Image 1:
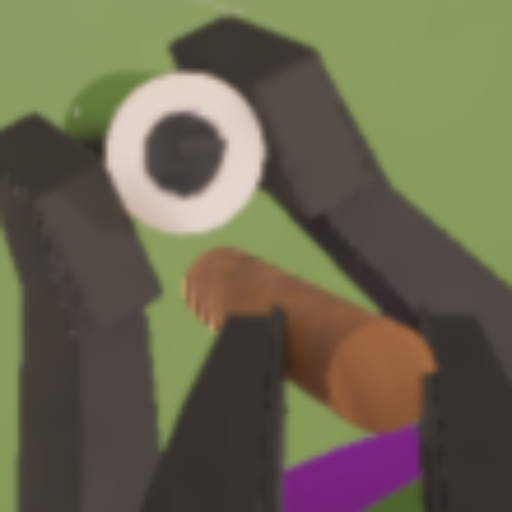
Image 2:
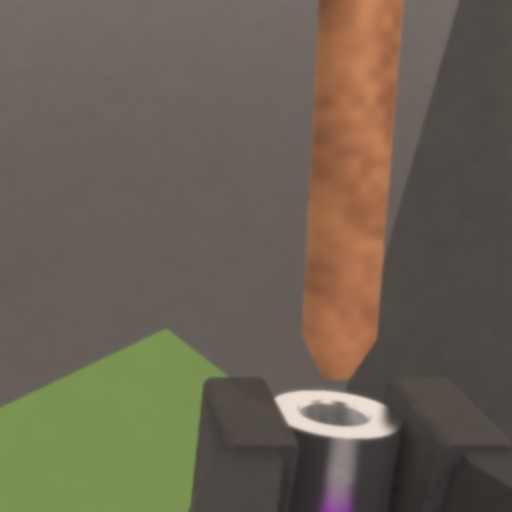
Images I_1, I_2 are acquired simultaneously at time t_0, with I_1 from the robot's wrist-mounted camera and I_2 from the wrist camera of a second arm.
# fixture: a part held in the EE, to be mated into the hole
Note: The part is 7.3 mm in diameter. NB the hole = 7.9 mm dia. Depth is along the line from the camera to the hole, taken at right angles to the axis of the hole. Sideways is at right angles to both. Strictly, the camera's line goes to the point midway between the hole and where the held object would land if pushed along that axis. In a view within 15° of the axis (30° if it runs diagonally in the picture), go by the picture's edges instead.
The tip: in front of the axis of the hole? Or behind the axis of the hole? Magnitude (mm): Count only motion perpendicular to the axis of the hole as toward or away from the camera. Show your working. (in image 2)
Image 2: tip at (336, 375), hole at (333, 412)
Image 1: tip at (213, 280), hole at (185, 153)
Let g be the gap along the axis, d the offset away from image 2's camera, and s the offset to the right in image 2
s ≈ -0.2 mm
In image 2 it looks 3.9 mm out along the axis: 0.94 g + 0.35 d = 3.9
In image 1 it looks 10.7 mm across the axis (down is positive): -0.96 d - 0.3 s = 10.7
Solving: g = 8.3 mm, d = -11.1 mm
=> In front, 11.1 mm
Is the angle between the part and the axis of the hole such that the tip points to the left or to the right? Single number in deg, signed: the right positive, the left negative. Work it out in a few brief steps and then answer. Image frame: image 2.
Tip at (336, 375)
30 mm back along its center line: (355, 76)
If it were straight, that would be at (372, 75)
The difference has a component of 16.5 px to the left
At about 11.39 px/mm, that's 16.5 / 11.39 = 1.4 mm
Its rear end leans asin(1.4 / 30) = 3° that way, so its tip points to the right
=> 3
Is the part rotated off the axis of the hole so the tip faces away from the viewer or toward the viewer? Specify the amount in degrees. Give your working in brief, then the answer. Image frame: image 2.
If it were straight, the part would be seen about 72° from end-on
It's seen about 72° from end-on
Its rear end leans 72 - 72 = 0°
=> 0°
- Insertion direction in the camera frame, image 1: [-0.24, 0.00, 0.97]
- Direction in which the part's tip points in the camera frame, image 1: [-0.20, 0.00, 0.98]
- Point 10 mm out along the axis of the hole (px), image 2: (343, 334)
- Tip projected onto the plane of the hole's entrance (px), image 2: (327, 448)
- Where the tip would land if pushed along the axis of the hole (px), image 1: (190, 270)
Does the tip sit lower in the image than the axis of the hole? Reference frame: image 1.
Yes
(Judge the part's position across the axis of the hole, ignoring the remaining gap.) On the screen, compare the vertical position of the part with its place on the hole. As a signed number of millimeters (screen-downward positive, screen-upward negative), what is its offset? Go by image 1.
+10.3 mm
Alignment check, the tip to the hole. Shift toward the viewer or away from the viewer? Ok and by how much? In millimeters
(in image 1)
Toward, 4.3 mm
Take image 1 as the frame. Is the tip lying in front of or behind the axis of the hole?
Behind
